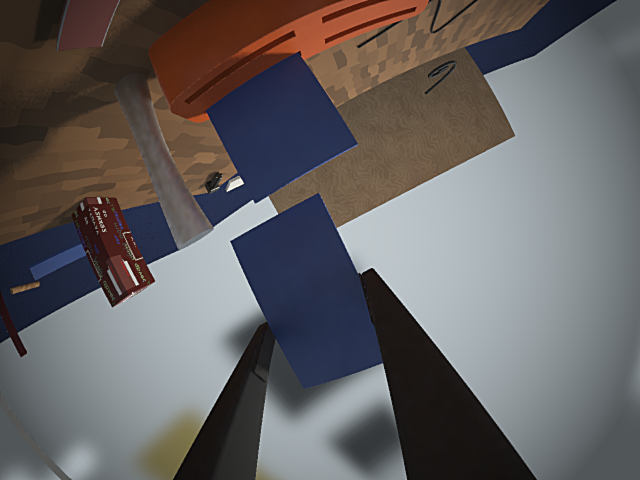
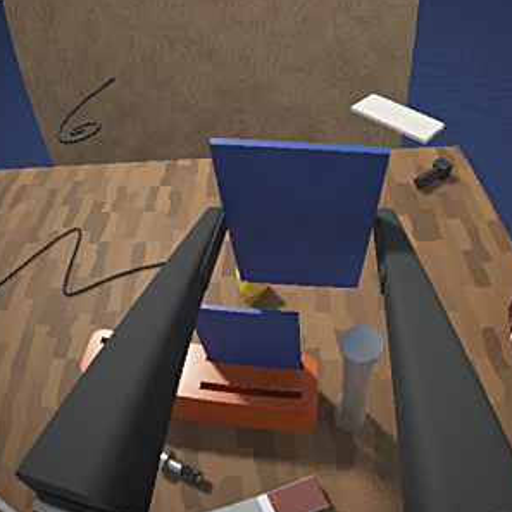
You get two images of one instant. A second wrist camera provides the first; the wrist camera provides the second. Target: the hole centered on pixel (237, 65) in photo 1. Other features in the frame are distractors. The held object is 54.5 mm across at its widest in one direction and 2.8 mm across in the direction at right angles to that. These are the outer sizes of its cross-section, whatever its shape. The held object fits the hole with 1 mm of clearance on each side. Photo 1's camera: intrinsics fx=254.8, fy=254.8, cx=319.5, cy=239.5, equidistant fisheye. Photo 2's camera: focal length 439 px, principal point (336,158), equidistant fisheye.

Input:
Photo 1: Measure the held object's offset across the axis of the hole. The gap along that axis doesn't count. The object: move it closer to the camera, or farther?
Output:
Closer

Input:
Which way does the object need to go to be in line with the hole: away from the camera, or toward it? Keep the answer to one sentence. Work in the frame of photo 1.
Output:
It needs to go toward the camera.

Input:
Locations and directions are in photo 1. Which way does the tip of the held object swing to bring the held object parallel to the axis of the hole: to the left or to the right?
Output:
Left

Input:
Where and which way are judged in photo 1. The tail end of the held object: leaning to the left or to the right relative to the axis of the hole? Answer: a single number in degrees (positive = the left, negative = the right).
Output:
+4

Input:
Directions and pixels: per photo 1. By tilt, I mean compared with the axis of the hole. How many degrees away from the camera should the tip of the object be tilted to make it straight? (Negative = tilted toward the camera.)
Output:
-10°

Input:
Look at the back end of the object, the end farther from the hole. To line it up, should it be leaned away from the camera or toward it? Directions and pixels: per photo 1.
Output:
Away

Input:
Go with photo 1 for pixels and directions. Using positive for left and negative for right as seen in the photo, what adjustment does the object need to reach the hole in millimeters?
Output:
-20.4 mm

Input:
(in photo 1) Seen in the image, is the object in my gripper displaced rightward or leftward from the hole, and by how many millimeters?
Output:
Leftward, 20.4 mm
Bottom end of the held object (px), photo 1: (272,218)
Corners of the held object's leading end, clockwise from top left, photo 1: (229,241), (318,192), (319,193), (232,240)
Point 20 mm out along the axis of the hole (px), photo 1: (256,98)
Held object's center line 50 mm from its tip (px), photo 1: (313,306)
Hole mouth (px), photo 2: (249,391)
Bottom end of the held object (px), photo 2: (299,283)
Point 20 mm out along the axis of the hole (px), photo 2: (245,376)
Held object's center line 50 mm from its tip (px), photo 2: (298,224)
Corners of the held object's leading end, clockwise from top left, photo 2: (241,276), (357,283), (357,288), (240,281)
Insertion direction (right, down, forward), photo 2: [-0.03, 0.80, 0.60]
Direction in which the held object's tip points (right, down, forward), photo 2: [-0.07, 0.67, 0.74]
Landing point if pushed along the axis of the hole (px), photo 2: (302,349)
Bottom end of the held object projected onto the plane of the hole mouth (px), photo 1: (217,117)
